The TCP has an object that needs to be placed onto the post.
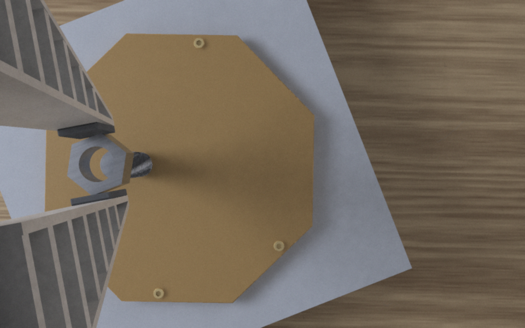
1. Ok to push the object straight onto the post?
Yes. It's lined up and straight, so slide it straight on.
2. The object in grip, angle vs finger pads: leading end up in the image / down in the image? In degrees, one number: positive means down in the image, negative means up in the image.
0.0
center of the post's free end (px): [114, 164]
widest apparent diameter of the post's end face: 29 px
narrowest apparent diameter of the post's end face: 29 px
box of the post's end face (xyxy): [99, 149, 129, 179]
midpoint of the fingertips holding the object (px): [103, 163]
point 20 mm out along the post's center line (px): [91, 164]
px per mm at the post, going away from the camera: 3.1
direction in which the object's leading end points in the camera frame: [0.00, 0.00, 1.00]
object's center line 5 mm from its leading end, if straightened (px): [100, 164]
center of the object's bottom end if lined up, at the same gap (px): [106, 164]
